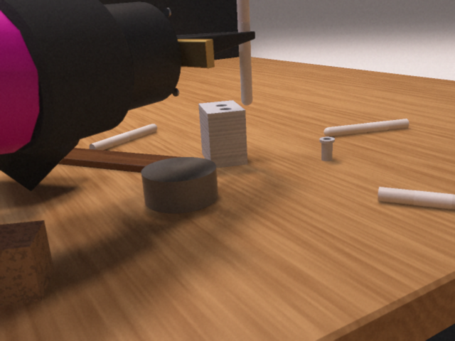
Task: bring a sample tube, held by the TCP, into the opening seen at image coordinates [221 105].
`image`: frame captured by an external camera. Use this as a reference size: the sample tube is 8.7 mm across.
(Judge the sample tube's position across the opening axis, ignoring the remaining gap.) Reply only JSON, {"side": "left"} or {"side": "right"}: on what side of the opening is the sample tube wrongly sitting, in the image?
{"side": "right"}
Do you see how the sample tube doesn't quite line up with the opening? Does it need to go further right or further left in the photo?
It needs to go further left.
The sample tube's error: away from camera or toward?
Toward the camera.
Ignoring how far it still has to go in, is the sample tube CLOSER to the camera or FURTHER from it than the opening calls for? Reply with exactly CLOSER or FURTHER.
CLOSER
